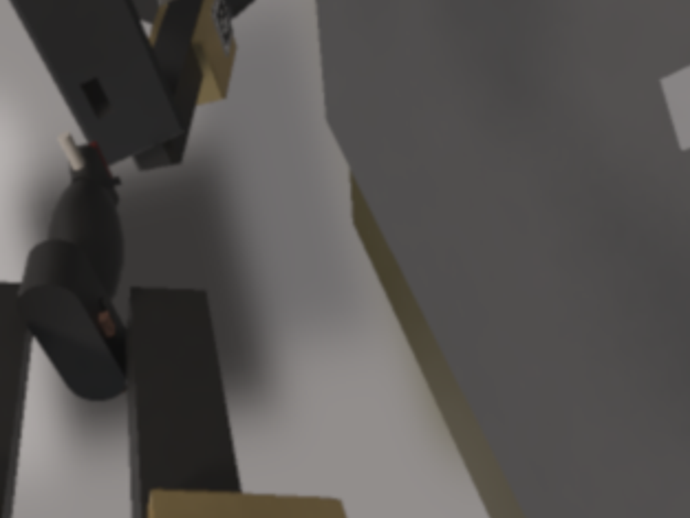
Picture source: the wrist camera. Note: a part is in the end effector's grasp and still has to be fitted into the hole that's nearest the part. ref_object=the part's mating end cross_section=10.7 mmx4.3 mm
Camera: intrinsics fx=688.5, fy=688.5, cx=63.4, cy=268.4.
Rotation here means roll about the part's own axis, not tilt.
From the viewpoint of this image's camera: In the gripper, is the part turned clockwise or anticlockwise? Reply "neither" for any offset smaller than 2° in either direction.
Anticlockwise

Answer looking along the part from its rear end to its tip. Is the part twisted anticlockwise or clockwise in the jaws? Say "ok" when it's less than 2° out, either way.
Anticlockwise

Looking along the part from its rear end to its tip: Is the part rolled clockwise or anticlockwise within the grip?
Anticlockwise

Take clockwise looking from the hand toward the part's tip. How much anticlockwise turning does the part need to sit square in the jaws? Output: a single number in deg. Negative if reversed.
-26
